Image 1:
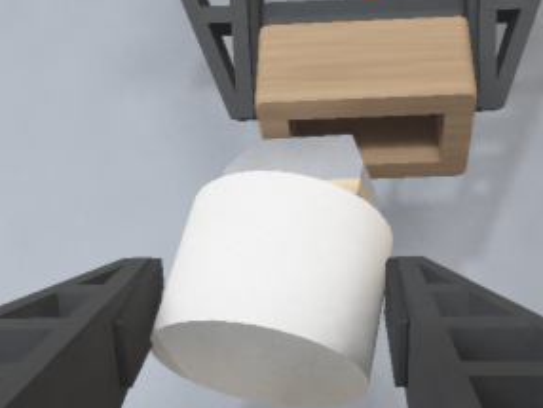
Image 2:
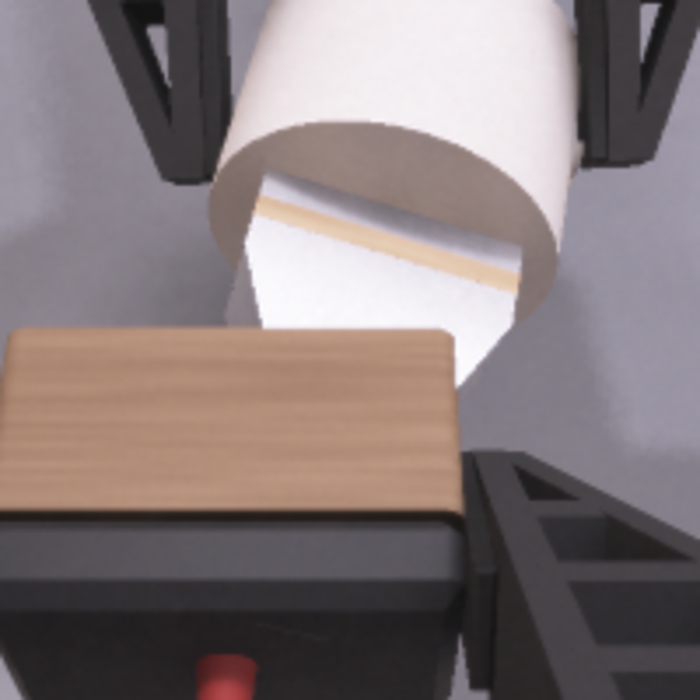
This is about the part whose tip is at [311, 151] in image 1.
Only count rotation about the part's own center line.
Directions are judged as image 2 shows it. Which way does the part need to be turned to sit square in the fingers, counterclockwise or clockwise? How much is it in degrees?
Counterclockwise, 17°
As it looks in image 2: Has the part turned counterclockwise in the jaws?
No
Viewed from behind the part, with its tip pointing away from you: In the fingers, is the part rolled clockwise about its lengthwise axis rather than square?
No
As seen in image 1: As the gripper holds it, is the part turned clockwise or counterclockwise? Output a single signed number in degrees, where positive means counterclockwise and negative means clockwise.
17
